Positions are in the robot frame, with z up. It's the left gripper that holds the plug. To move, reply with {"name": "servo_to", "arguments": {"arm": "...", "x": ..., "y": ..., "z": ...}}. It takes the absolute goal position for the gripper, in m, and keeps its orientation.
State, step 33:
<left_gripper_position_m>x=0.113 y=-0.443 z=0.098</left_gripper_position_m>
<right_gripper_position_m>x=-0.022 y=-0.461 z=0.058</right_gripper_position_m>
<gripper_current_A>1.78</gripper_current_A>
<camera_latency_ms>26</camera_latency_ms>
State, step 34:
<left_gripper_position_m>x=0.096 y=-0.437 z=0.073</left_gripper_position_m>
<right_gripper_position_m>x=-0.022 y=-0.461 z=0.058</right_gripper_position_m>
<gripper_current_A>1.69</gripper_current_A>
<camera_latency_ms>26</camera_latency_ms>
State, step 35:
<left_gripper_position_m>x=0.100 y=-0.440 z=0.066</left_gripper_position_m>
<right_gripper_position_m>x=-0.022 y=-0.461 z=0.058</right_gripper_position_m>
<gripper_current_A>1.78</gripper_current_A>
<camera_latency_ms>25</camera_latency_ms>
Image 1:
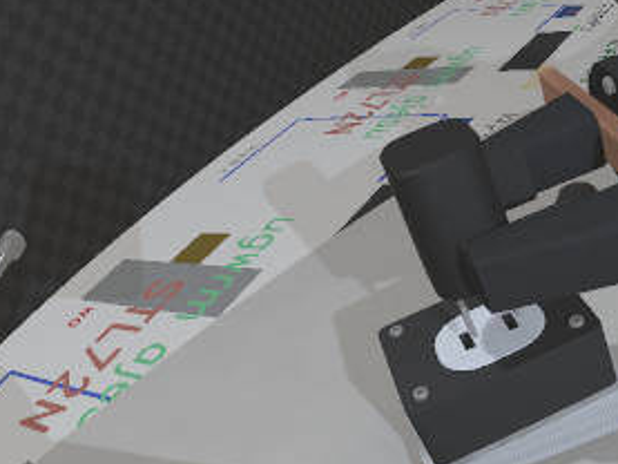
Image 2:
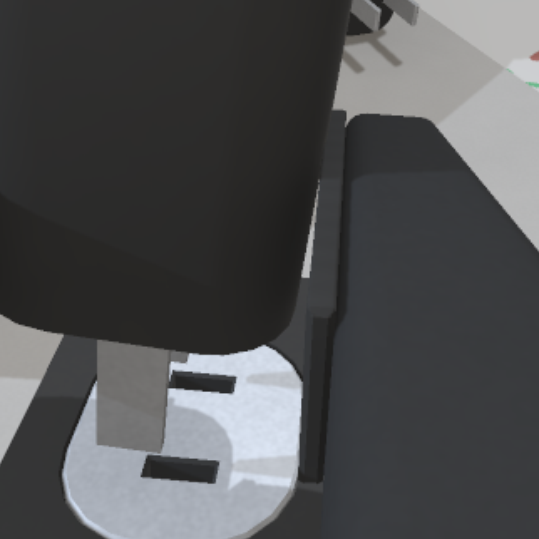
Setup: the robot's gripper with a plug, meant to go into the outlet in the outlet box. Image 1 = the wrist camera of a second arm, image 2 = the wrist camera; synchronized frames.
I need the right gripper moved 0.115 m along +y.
{"name": "servo_to", "arguments": {"arm": "right", "x": -0.022, "y": -0.346, "z": 0.058}}
